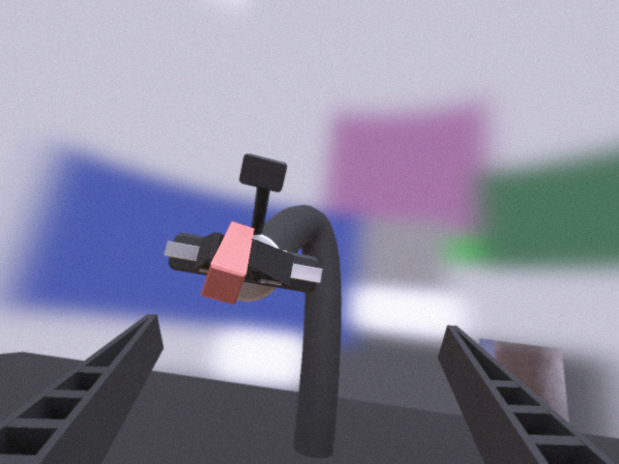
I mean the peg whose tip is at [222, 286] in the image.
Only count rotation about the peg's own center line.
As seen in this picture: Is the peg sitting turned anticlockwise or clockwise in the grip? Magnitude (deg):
clockwise, 9.0°
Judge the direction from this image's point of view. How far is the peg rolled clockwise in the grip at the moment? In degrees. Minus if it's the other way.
9.0
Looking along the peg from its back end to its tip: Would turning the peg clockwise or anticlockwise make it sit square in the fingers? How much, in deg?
clockwise, 9.0°
